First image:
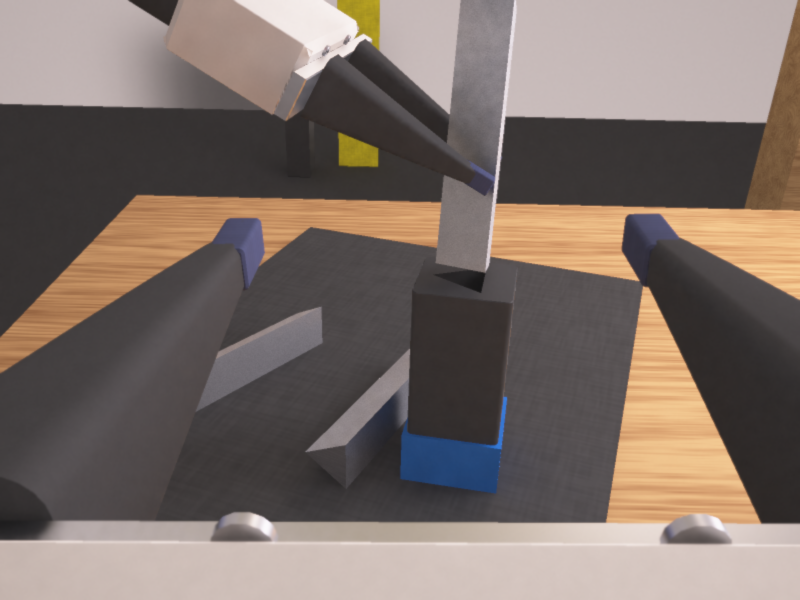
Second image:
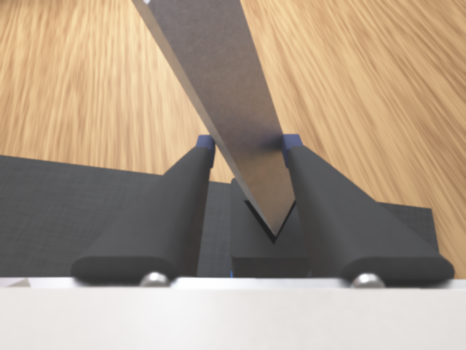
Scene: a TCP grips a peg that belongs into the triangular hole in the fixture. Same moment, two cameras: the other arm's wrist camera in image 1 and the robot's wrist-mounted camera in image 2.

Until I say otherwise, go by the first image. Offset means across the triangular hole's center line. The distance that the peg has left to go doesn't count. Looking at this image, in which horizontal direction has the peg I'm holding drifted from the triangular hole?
To the right.
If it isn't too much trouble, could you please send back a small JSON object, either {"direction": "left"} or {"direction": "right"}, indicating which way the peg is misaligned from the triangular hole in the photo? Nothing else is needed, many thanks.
{"direction": "right"}
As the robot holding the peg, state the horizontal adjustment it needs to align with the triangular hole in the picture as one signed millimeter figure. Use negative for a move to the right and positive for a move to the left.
+1 mm
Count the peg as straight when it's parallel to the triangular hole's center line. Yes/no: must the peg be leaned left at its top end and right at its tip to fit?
yes
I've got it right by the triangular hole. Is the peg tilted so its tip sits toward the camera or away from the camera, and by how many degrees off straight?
Tip toward the camera, 17.0°
